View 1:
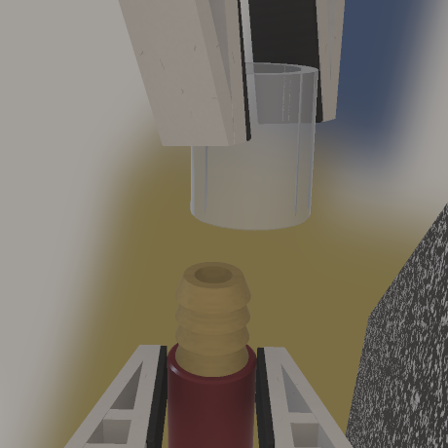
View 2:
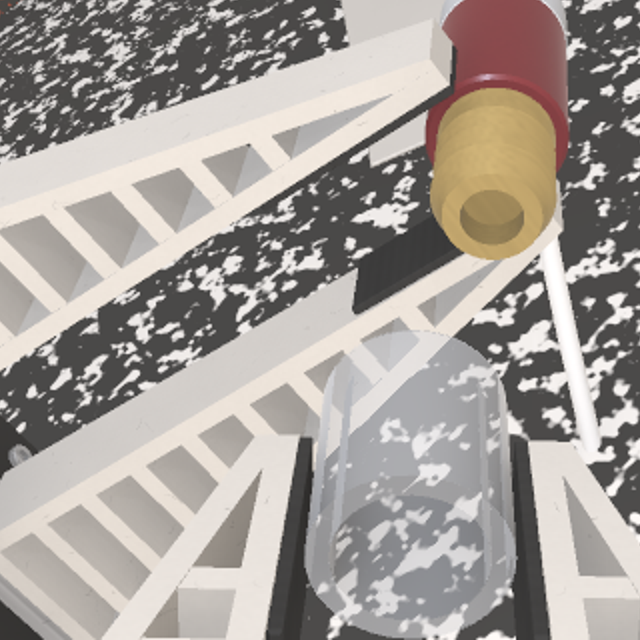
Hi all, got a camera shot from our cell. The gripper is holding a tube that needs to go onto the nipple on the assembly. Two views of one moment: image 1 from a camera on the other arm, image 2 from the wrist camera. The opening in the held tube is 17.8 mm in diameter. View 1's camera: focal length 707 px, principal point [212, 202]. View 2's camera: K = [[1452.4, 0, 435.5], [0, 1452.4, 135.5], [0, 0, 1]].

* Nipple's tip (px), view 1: [213, 274]
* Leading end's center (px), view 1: [250, 212]
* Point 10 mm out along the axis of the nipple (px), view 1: [214, 233]
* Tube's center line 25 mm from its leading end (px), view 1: [254, 82]
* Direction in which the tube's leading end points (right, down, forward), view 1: [-0.01, 0.96, 0.28]
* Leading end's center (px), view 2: [414, 405]
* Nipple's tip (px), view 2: [491, 217]
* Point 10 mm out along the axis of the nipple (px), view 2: [489, 259]
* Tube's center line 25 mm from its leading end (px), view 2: [410, 543]
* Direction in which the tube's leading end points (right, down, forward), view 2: [0.00, -0.44, 0.90]
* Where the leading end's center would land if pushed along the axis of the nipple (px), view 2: [426, 306]
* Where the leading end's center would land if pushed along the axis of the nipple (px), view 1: [246, 309]
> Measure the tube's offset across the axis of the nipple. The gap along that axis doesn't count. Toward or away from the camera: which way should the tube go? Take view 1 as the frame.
Away from the camera
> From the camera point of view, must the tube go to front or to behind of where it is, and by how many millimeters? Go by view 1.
To behind, 15.6 mm
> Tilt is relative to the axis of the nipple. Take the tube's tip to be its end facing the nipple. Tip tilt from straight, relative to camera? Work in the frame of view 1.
4° toward the camera.
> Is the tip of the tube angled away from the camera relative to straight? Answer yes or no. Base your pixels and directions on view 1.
no
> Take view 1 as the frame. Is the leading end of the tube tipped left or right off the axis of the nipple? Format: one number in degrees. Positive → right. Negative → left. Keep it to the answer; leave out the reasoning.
0
